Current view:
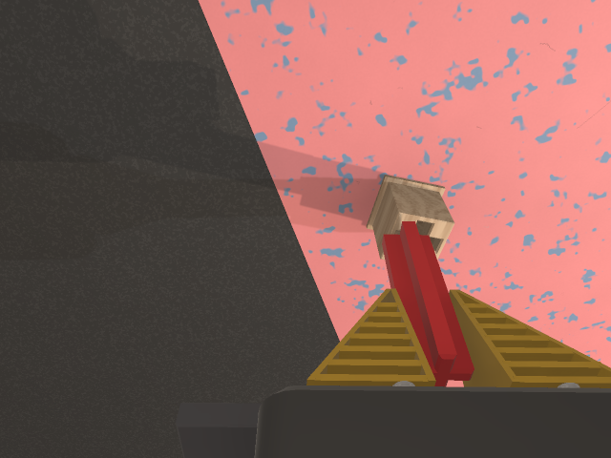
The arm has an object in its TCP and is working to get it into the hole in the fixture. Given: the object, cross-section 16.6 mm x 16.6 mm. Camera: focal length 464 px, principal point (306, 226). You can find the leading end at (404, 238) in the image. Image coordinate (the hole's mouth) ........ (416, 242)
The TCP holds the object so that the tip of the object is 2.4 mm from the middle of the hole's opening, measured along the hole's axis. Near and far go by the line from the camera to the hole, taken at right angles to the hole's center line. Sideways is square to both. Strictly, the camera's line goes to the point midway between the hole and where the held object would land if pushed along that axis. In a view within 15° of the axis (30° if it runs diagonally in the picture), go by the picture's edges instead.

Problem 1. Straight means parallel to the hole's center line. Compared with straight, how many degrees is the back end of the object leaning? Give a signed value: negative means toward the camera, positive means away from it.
+3°
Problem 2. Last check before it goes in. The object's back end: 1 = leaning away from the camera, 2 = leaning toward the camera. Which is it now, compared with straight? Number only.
1
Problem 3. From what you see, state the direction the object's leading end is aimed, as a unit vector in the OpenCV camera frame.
[0.00, -0.59, 0.80]
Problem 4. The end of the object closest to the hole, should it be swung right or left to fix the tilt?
It should be swung left.
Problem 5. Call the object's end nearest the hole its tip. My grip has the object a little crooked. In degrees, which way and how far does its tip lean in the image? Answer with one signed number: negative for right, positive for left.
-2°
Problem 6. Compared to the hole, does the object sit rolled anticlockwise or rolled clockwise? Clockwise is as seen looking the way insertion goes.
anticlockwise
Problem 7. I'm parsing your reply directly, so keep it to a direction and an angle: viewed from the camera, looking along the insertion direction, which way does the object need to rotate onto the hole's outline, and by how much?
clockwise 12°
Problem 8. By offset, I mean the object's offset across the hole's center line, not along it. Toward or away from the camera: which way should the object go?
Away from the camera
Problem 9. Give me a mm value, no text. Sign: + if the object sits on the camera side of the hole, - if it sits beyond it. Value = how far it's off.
5
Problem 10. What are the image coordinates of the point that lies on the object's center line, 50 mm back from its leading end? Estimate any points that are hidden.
(434, 347)
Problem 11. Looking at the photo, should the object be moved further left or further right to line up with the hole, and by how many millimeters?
Further right, 4 mm
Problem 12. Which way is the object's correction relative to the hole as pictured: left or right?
Right
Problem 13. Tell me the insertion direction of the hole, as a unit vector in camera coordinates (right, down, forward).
[-0.01, -0.55, 0.83]
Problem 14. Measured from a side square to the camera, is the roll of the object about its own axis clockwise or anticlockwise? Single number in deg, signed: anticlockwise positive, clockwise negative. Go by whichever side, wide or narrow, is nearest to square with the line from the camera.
-20
